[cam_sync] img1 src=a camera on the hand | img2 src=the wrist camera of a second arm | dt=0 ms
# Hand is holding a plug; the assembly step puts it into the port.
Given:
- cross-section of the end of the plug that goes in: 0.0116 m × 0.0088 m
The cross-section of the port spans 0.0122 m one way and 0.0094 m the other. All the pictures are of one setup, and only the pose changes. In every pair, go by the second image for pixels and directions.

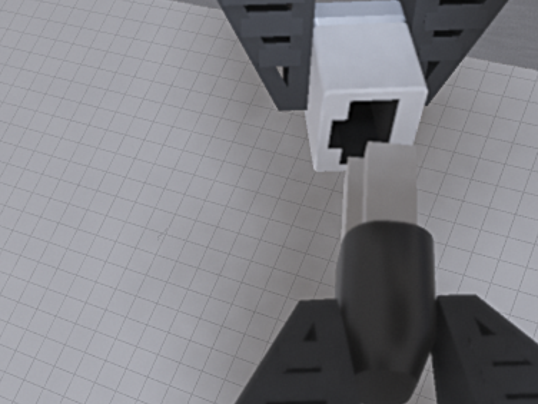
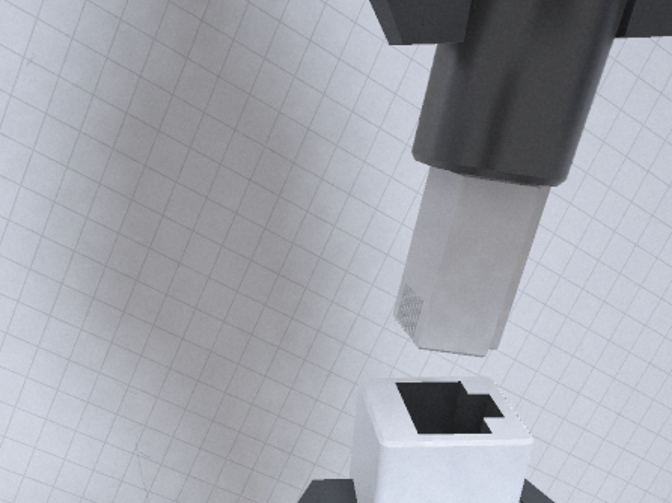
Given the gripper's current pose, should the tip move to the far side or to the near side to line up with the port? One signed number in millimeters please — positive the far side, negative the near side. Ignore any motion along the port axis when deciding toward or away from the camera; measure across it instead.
-0.4

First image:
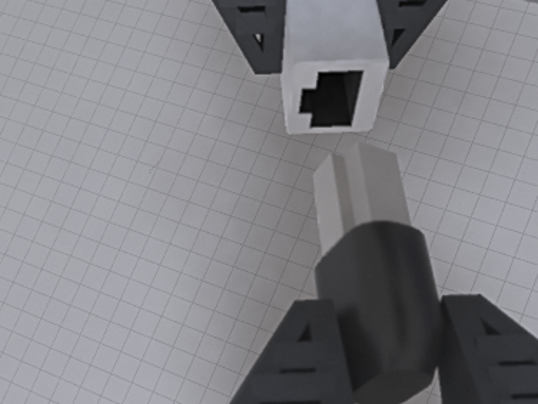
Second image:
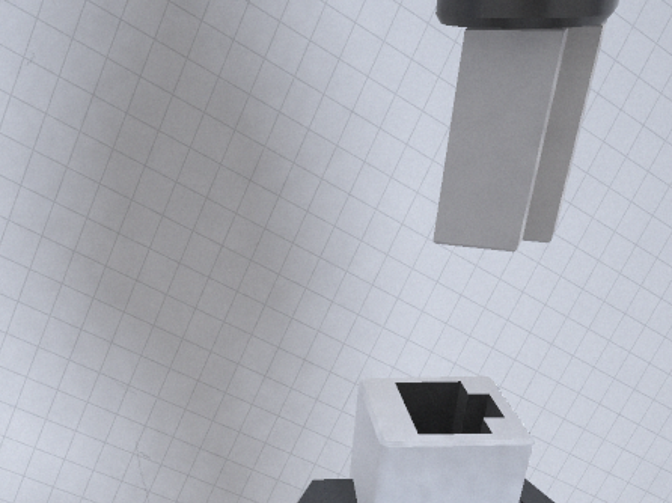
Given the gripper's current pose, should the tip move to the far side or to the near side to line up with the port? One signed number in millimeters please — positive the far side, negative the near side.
3.9
